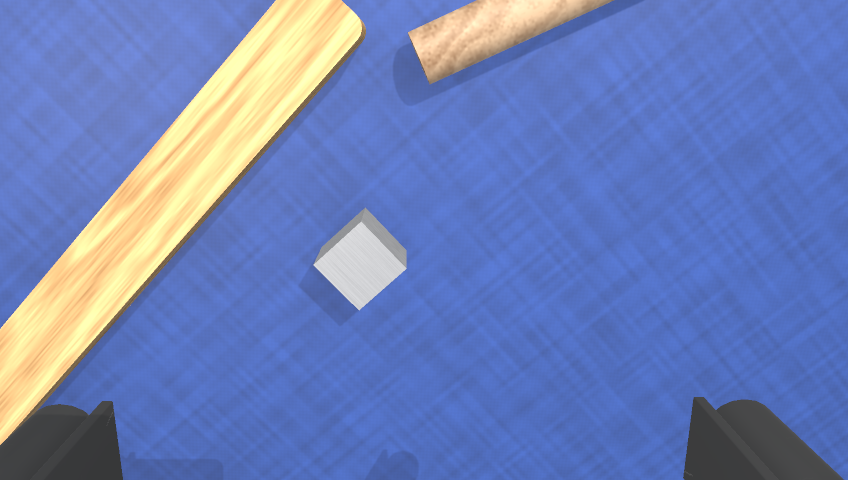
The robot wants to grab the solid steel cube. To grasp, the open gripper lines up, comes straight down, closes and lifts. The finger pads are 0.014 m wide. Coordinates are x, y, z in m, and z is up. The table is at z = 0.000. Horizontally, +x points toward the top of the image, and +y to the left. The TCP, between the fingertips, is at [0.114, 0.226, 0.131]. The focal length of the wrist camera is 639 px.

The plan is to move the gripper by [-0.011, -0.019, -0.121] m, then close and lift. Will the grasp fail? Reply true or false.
true

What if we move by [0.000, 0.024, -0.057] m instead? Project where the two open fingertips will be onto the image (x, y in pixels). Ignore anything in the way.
[122, 308] and [489, 307]

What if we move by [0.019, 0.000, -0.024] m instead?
[164, 270] and [642, 270]

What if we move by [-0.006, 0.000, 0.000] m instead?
[121, 478] and [680, 472]

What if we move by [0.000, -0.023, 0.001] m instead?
[270, 442] and [834, 437]

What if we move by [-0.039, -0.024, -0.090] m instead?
[342, 388] and [625, 386]

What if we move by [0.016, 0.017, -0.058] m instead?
[146, 239] and [519, 239]
